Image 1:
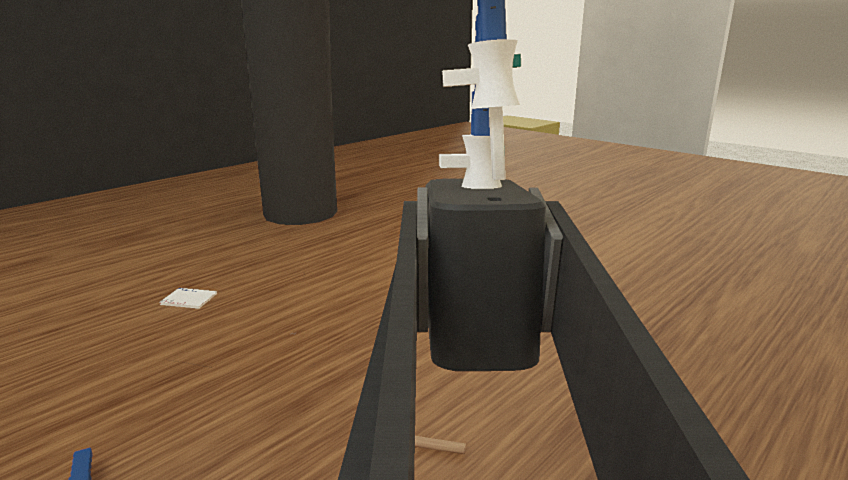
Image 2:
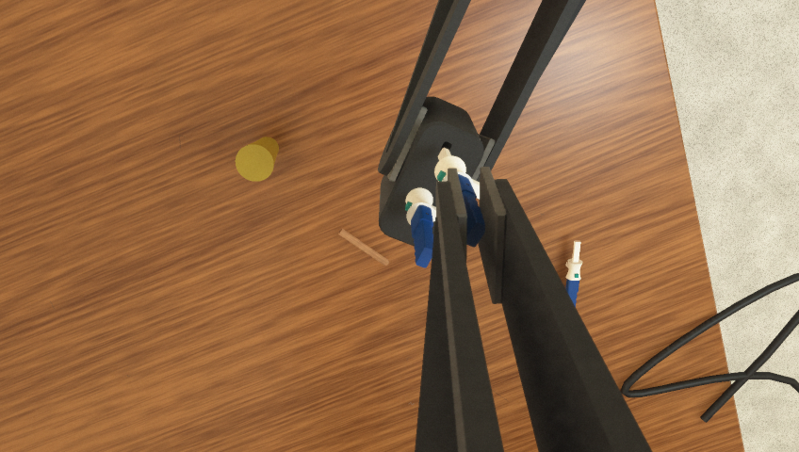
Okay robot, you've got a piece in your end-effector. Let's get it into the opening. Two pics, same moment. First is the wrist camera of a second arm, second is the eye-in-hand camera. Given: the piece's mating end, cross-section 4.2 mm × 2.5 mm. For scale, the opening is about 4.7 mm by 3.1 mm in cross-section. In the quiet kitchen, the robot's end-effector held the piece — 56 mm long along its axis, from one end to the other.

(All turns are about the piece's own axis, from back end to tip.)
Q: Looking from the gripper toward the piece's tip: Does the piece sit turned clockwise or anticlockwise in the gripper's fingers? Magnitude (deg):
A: Clockwise, 30°
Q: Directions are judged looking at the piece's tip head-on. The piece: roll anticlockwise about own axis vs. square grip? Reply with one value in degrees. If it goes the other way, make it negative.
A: 30
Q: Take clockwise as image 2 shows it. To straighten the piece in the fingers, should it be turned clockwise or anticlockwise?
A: Anticlockwise
